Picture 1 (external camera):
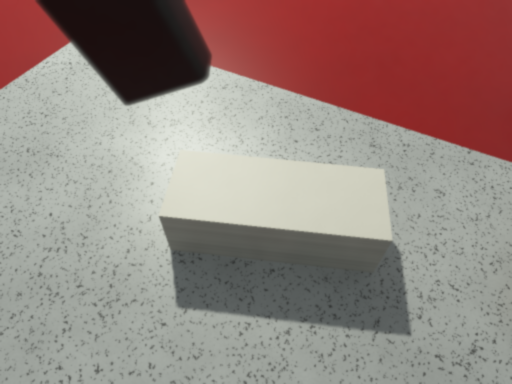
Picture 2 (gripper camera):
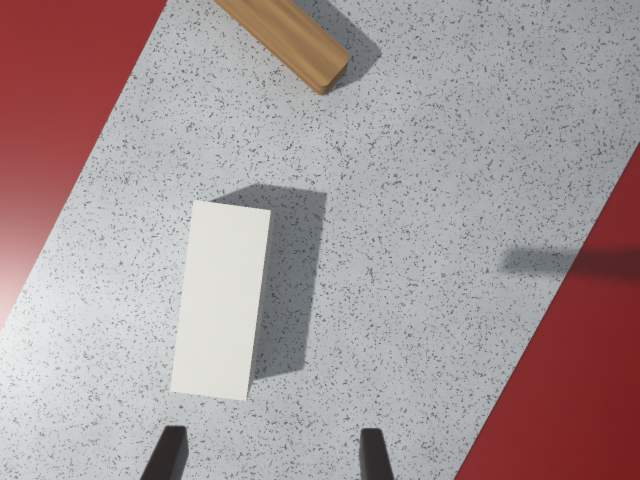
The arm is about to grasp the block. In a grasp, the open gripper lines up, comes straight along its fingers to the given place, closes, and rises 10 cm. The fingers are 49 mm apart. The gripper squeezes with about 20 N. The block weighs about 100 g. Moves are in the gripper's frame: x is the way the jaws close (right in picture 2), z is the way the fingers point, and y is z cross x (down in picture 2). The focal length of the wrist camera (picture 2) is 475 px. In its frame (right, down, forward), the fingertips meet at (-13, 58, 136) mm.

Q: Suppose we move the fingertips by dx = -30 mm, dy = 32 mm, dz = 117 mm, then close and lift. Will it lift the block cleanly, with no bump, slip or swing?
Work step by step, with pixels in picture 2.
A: Open fingertips: (190, 317) and (282, 318)
Their height above the table: 15 mm
Way in: a finger hits the block at (175, 345).
Answer: No.

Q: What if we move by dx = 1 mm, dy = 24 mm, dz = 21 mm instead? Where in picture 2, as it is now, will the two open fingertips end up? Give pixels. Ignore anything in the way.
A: (212, 446) and (354, 448)

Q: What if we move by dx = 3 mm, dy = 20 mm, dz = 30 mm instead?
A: (222, 418) and (358, 420)

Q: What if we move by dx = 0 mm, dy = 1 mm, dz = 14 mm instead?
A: (199, 407) and (355, 410)
